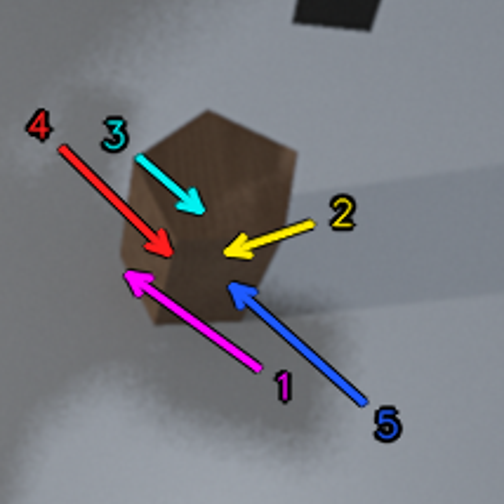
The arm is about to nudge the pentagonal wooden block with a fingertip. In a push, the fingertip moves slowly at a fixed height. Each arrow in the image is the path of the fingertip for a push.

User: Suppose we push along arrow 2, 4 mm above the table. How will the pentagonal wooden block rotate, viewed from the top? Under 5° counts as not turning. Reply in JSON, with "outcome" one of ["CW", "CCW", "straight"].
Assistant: {"outcome": "straight"}
